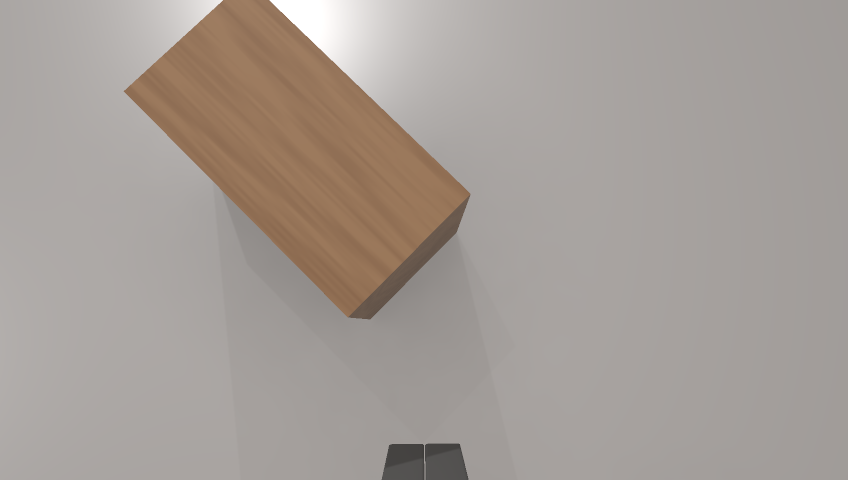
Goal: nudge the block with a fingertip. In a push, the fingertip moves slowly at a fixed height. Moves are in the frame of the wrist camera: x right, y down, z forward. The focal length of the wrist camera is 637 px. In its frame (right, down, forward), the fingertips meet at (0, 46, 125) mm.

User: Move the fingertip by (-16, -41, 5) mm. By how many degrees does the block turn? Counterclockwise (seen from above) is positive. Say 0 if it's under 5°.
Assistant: 0

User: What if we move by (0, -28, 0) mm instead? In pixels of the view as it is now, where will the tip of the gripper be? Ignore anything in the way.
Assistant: (424, 329)
